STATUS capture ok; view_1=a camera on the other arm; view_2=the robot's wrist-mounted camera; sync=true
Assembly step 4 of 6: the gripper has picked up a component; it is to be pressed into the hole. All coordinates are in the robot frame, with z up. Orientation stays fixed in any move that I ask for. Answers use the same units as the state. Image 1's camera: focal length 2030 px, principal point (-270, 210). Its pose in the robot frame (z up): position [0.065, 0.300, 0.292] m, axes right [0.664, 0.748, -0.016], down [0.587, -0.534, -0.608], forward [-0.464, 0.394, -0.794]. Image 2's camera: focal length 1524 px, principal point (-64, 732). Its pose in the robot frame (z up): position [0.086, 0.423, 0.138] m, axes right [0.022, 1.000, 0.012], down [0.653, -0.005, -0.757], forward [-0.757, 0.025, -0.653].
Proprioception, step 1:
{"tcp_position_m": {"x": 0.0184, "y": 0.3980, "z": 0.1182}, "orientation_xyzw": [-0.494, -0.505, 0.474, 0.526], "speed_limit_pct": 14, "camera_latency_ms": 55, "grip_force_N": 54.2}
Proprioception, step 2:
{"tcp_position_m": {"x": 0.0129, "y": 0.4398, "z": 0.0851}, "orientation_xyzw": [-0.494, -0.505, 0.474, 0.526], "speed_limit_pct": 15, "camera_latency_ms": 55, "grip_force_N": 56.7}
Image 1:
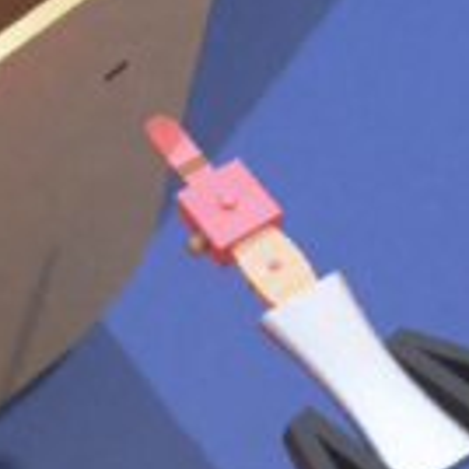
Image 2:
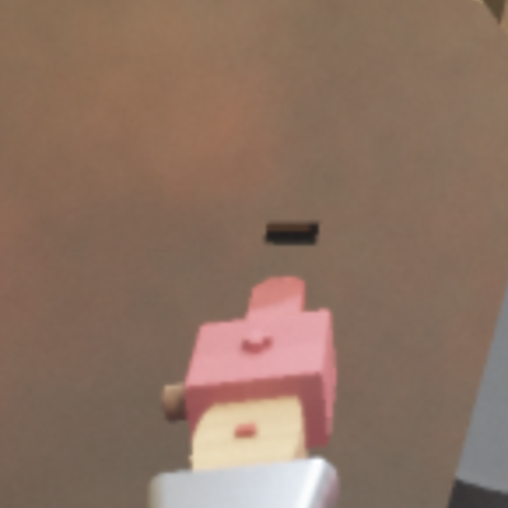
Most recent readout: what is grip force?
56.7 N

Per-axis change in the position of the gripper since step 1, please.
{"x": -0.0055, "y": 0.0418, "z": -0.0331}
